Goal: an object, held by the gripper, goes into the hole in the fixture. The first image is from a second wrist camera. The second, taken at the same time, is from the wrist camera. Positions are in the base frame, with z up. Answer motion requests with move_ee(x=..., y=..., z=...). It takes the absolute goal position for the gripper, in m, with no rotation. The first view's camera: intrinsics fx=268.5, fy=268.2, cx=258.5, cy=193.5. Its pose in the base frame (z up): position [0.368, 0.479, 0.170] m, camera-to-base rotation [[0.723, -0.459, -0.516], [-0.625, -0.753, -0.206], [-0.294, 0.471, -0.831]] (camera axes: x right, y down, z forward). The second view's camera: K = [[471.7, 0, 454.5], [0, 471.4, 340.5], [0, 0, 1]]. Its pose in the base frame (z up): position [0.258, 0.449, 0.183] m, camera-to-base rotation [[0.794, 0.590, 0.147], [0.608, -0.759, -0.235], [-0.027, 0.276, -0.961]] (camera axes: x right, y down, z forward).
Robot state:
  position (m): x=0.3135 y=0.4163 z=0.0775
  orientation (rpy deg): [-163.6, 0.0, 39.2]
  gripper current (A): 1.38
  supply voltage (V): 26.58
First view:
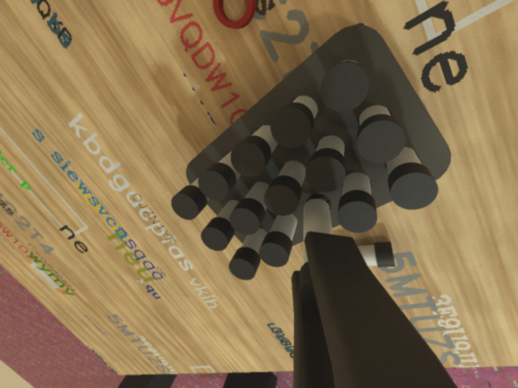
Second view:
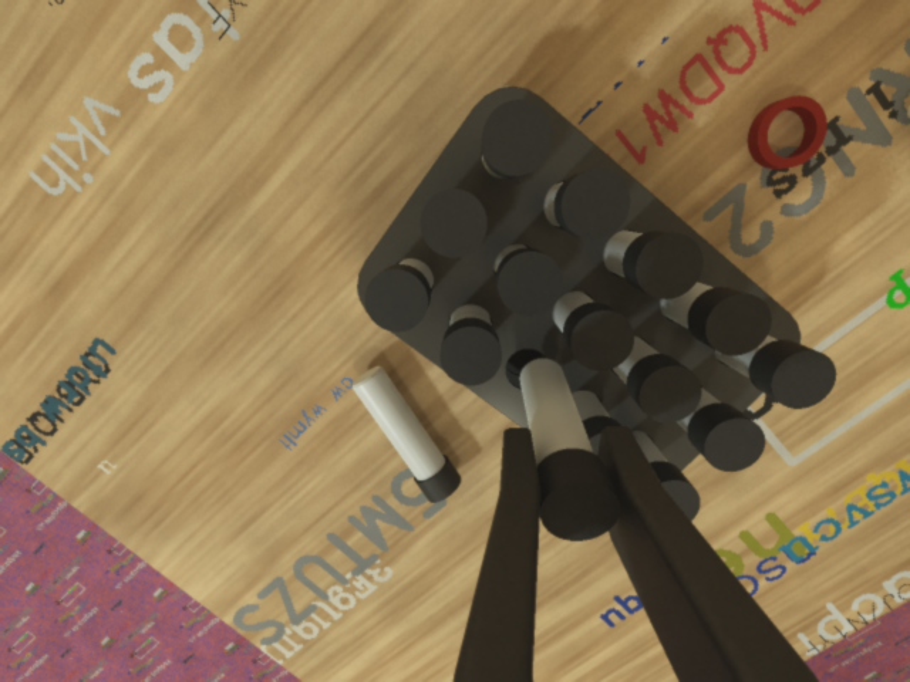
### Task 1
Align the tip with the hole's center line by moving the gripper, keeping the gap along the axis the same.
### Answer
move_ee(x=0.3116, y=0.4133, z=0.0775)
